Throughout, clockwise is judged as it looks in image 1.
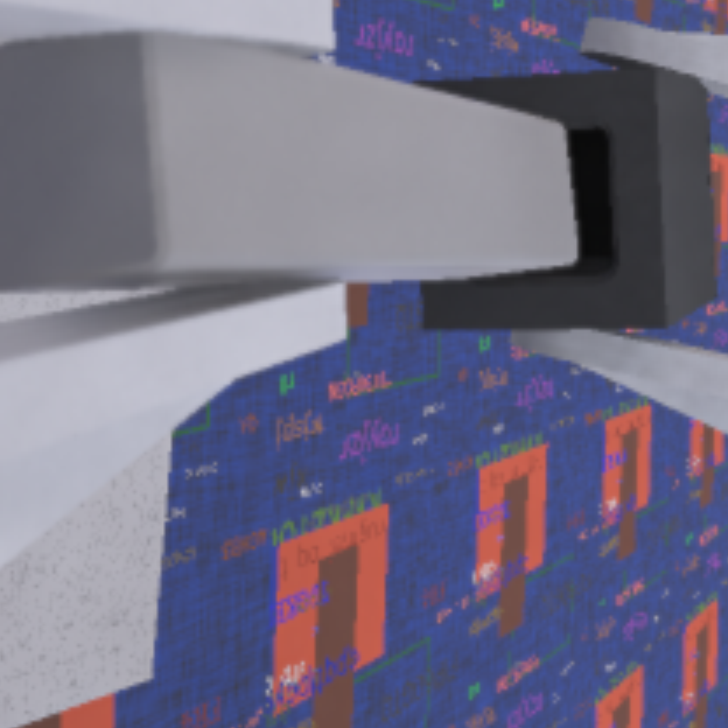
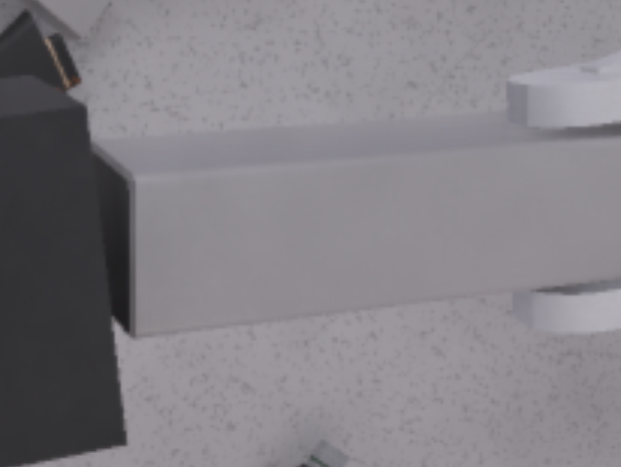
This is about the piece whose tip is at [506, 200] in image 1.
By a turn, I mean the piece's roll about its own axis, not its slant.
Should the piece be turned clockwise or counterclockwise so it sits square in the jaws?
Clockwise

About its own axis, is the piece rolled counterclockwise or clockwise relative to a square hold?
Counterclockwise
